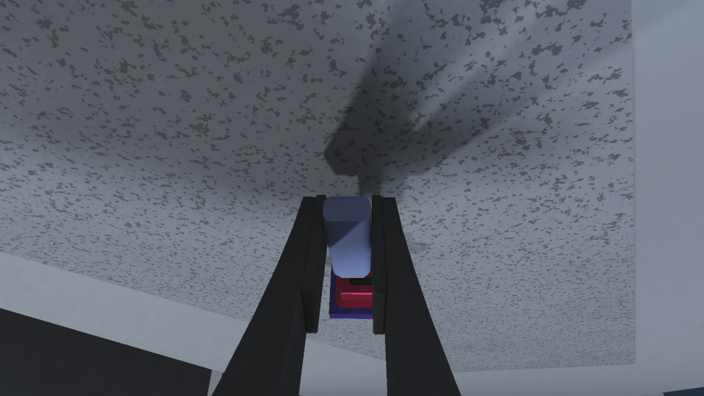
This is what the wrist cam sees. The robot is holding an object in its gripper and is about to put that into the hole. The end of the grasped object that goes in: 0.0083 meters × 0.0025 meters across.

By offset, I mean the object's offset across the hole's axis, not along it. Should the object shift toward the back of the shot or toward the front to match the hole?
Toward the back
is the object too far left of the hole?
yes
